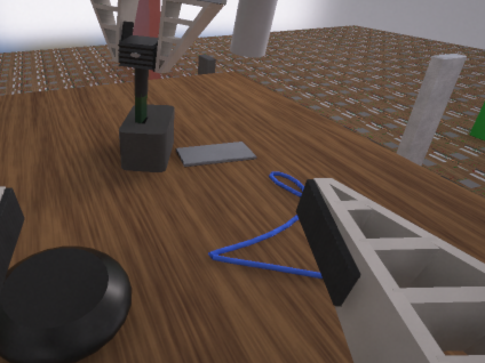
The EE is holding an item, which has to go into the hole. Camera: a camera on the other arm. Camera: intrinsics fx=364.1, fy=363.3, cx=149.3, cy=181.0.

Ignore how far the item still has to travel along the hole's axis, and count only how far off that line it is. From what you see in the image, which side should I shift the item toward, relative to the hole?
The right

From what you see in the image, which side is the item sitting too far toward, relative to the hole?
The left

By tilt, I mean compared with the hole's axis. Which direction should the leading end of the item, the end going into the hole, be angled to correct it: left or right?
right

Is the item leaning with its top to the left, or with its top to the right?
Top to the right
